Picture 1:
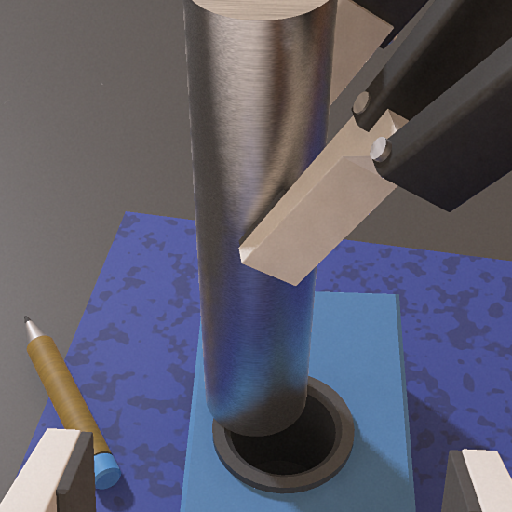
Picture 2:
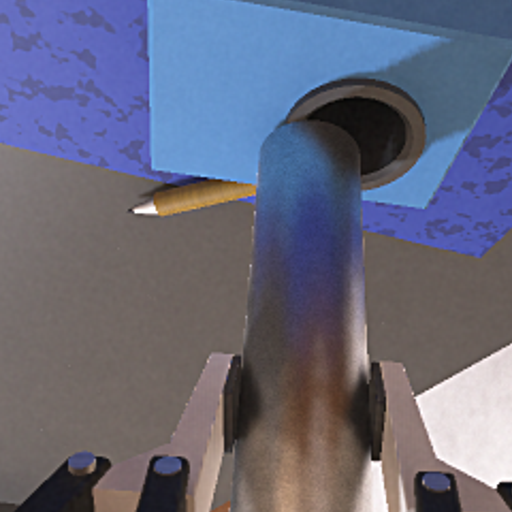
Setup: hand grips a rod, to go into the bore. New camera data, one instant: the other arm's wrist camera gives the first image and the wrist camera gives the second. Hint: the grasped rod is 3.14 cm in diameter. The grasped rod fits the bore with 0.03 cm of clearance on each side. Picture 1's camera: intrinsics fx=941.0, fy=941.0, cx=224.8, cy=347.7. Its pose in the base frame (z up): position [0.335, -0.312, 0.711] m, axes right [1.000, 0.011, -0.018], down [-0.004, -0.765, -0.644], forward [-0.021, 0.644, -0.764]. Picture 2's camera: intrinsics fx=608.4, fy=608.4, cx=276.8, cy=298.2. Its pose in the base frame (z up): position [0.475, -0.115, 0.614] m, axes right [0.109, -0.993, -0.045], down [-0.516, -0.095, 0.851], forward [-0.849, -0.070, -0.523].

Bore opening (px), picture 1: [283, 426]
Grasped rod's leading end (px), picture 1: [255, 394]
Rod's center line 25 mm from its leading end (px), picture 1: [256, 342]
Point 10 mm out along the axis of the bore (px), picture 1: [284, 407]
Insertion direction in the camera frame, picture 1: [0.02, 0.64, 0.76]
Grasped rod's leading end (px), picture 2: [309, 159]
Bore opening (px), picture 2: [353, 144]
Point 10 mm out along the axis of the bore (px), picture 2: [353, 168]
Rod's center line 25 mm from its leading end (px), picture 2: [307, 222]
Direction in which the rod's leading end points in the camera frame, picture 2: [0.04, -0.85, 0.52]
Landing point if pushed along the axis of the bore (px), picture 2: [309, 158]
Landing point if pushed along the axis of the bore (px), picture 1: [255, 395]
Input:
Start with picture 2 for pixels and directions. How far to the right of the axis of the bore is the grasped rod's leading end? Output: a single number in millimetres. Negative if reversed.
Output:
-13.3
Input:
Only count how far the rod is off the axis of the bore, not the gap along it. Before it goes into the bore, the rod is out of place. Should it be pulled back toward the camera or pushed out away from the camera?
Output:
Pulled back
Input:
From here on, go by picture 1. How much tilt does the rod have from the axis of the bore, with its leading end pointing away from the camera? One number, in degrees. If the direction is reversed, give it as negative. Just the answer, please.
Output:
0
